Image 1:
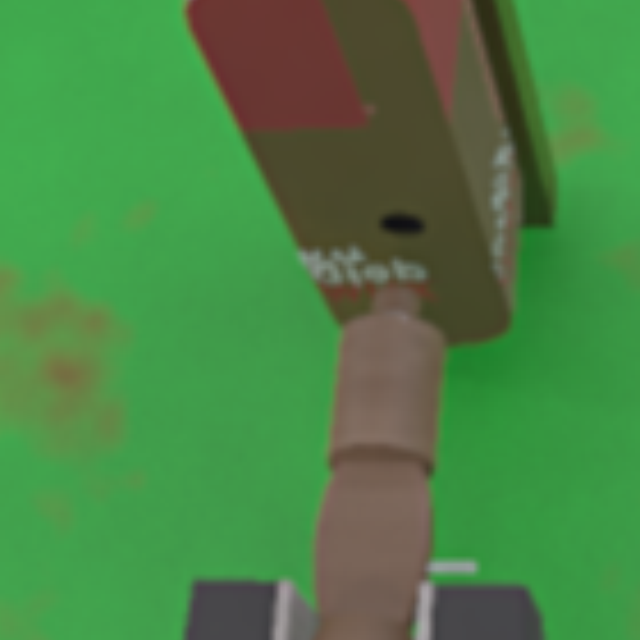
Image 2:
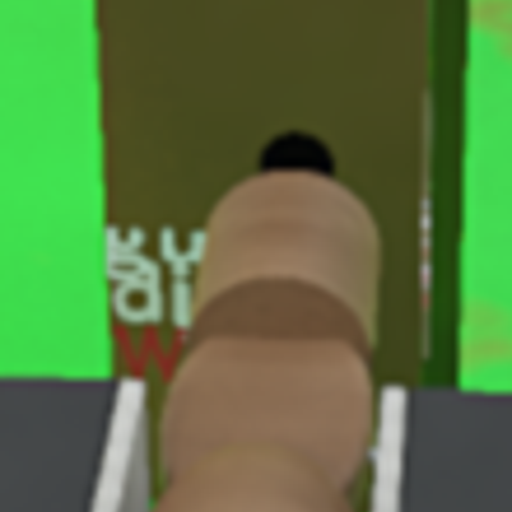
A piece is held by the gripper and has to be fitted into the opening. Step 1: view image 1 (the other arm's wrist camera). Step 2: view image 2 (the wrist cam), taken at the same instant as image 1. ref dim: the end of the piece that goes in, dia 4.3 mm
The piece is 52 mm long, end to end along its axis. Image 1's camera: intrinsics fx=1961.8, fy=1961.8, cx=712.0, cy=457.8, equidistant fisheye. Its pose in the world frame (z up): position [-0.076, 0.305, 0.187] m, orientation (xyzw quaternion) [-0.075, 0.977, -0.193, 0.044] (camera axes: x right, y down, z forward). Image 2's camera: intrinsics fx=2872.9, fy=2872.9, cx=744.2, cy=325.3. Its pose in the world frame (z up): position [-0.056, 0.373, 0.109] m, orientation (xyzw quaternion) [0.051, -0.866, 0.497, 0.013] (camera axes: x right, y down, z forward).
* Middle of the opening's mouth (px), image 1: (402, 224)
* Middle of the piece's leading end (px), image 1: (397, 296)
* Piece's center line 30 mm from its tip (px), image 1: (368, 602)
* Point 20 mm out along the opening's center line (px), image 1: (382, 418)
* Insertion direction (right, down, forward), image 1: [0.02, -0.92, 0.38]
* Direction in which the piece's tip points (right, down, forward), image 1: [0.01, -0.90, 0.43]
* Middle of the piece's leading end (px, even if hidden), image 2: (296, 213)
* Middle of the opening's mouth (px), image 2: (296, 164)
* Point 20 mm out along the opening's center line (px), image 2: (272, 337)
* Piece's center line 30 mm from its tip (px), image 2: (261, 487)
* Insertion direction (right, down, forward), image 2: [-0.07, -0.51, 0.86]
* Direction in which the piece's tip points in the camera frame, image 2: [-0.08, -0.47, 0.88]
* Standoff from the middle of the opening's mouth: 8.3 mm
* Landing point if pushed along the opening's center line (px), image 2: (306, 147)
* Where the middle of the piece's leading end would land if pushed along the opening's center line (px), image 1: (405, 218)
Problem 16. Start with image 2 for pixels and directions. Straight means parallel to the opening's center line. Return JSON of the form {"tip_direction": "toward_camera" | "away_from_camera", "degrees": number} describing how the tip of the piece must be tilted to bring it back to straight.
{"tip_direction": "toward_camera", "degrees": 3}
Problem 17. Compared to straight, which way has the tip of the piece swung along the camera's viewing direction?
Away from the camera
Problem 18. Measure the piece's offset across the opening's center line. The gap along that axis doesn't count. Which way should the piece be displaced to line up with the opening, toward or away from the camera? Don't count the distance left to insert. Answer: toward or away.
away
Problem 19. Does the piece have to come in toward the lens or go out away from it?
out
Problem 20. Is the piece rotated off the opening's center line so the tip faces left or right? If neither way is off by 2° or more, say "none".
none
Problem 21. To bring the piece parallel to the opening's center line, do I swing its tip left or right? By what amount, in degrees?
0°
